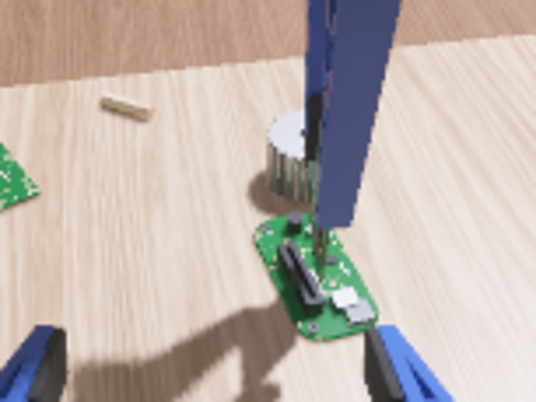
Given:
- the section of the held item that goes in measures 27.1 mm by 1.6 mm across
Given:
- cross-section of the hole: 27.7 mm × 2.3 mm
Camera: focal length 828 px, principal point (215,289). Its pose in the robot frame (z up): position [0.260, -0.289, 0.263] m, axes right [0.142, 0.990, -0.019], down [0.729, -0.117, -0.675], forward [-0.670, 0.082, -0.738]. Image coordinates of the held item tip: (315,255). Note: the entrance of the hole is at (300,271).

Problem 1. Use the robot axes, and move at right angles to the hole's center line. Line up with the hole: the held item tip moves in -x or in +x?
-x
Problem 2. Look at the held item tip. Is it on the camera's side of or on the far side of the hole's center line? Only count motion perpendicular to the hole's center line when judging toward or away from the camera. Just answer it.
Camera's side
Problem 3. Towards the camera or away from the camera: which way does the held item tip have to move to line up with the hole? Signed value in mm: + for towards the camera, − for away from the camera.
-2.9
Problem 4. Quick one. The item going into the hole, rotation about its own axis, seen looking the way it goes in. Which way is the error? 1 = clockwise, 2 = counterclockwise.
1
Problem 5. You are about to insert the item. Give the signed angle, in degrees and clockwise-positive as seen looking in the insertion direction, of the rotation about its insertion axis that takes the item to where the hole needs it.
-14.8°
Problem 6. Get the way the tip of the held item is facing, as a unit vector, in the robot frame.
[-0.02, 0.00, -1.00]
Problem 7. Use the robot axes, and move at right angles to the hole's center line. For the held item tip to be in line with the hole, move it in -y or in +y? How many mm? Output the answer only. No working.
3.8 mm -y
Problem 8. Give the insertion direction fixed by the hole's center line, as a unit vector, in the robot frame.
[0.00, 0.00, -1.00]
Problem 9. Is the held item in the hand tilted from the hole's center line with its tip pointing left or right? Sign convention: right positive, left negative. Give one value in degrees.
-0.6
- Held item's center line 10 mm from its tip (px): (318,235)
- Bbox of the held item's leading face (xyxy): [309, 228, 322, 284]
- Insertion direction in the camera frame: [0.02, 0.67, 0.74]
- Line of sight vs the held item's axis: 43.9°
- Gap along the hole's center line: 11.6 mm
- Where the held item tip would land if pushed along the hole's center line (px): (313,278)
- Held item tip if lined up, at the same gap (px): (302,248)
